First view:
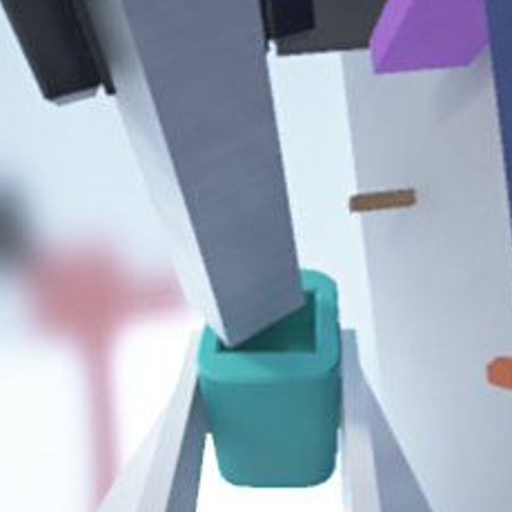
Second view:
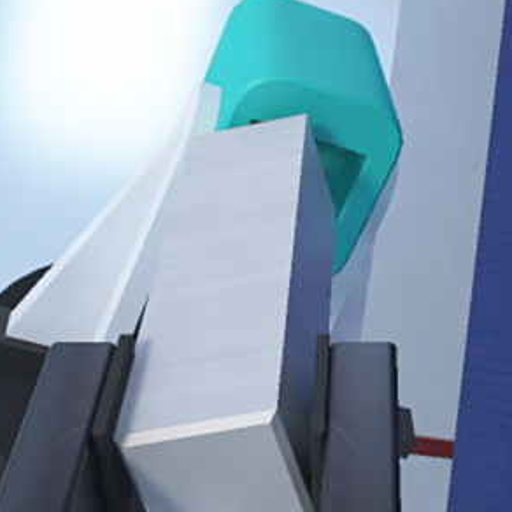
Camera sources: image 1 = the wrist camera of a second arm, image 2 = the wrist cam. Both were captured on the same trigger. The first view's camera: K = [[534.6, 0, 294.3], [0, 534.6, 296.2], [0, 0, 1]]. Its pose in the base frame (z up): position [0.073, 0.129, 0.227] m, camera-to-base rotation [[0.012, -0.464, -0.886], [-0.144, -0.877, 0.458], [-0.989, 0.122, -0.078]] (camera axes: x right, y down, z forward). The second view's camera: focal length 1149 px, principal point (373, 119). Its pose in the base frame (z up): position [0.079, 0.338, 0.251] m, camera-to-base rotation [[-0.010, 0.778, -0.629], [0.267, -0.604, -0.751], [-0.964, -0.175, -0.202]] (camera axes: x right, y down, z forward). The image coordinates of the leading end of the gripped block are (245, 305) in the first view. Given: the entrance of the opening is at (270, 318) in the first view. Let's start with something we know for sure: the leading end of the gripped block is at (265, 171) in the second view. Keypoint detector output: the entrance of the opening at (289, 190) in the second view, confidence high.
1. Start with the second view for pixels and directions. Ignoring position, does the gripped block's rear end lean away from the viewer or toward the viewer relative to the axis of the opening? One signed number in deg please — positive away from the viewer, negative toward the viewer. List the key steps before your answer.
Tip at (265, 171)
50 mm back along its center line: (233, 380)
If it were straight, that would be at (282, 365)
The difference has a component of 10.6 px away from the viewer
At about 6.09 px/mm, that's 10.6 / 6.09 = 1.7 mm
Its rear end leans asin(1.7 / 50) = 2° that way, so its tip points toward the viewer
Final answer: 2
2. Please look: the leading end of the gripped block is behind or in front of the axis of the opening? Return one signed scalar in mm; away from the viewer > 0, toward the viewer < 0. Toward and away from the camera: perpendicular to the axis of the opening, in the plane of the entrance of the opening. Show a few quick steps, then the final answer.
The second view: tip at (265, 171), opening at (289, 190)
The first view: tip at (245, 305), opening at (270, 318)
Let g be the gap along the axis, d the offset away from the second view's camera, and s the offset to the right in the second view
s ≈ -3.6 mm
In the second view it looks -3.7 mm out along the axis: 0.52 g + 0.86 d + 0.02 s = -3.7
In the first view it looks 3.4 mm out along the axis: 0.77 g - 0.6 d + 0.23 s = 3.4
Solving: g = 1.5 mm, d = -5.1 mm
Final answer: -5.1
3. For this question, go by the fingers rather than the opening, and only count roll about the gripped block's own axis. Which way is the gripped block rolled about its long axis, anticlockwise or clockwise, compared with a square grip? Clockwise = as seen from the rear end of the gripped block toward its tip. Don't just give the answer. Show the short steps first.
Across its tip, its midline runs from (215, 181) to (315, 161)
Square in the fingers, that would run from (212, 171) to (317, 171)
So it's rolled about 13° anticlockwise
Final answer: Anticlockwise
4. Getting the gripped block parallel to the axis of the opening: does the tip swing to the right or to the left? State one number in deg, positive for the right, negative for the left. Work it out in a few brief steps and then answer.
Tip at (265, 171)
50 mm back along its center line: (233, 380)
If it were straight, that would be at (282, 365)
The difference has a component of 50.9 px to the left
At about 7.82 px/mm, that's 50.9 / 7.82 = 6.5 mm
Its rear end leans asin(6.5 / 50) = 7° that way, so its tip points to the right
Final answer: -7
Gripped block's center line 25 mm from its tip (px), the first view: (221, 212)
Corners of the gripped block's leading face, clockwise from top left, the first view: (194, 304), (257, 269), (299, 306), (232, 346)
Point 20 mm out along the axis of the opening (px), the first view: (264, 241)
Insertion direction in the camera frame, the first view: [0.02, 0.79, 0.61]
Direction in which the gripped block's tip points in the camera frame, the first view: [0.12, 0.73, 0.67]
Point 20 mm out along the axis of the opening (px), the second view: (297, 257)
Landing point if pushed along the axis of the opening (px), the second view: (264, 167)
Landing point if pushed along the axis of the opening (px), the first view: (246, 310)
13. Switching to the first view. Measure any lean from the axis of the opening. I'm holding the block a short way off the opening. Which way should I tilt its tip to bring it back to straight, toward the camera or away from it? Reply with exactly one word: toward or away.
toward
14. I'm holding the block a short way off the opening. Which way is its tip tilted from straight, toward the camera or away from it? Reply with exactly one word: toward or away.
away
